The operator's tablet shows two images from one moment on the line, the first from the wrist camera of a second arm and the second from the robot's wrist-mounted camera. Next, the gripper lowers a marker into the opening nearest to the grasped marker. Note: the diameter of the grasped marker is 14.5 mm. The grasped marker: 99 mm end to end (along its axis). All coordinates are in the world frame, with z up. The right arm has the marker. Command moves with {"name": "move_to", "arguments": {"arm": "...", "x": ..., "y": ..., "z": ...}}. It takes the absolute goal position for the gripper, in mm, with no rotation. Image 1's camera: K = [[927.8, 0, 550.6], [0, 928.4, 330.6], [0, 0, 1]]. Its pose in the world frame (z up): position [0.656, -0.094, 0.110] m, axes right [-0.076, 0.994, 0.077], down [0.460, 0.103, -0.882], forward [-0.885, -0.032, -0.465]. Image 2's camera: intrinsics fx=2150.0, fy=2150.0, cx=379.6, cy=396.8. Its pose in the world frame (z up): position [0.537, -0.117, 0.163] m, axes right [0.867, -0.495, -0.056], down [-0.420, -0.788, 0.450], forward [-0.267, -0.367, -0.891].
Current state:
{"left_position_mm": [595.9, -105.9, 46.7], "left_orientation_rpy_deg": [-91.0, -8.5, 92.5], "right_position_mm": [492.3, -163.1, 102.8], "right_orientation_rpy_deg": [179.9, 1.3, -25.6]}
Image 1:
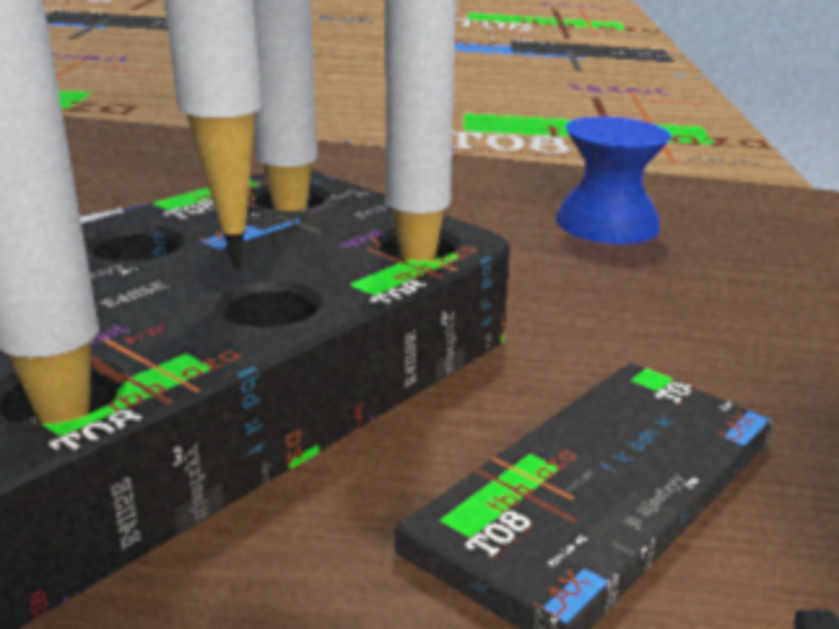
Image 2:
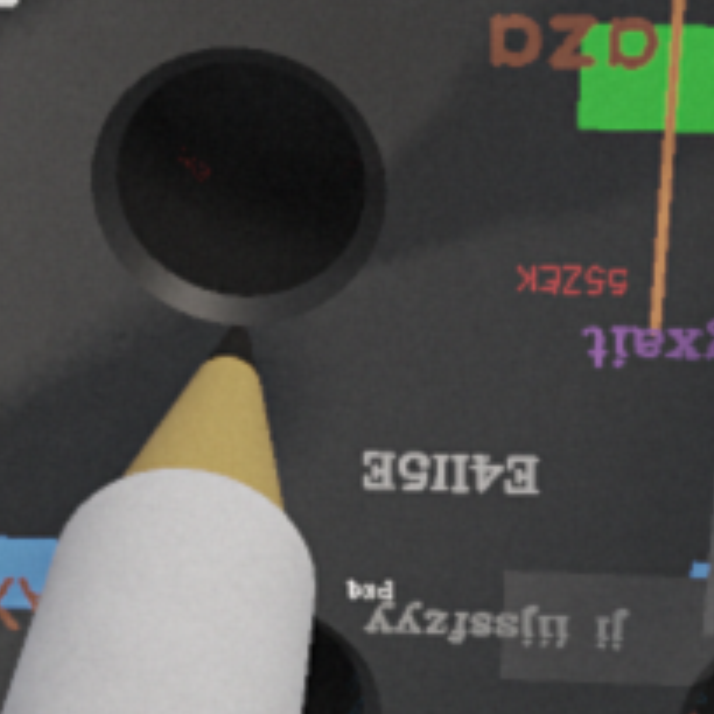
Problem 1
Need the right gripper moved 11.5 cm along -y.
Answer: {"name": "move_to", "arguments": {"arm": "right", "x": 492.3, "y": -278.1, "z": 102.8}}
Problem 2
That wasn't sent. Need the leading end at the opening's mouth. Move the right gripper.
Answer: {"name": "move_to", "arguments": {"arm": "right", "x": 496.3, "y": -155.4, "z": 97.7}}
